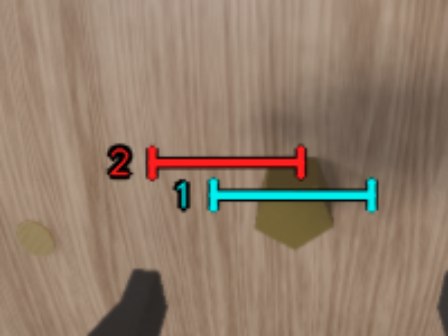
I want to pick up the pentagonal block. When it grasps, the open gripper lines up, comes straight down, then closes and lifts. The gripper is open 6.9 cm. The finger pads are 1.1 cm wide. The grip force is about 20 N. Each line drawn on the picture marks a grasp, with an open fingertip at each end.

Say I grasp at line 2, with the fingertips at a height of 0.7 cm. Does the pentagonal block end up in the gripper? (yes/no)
no
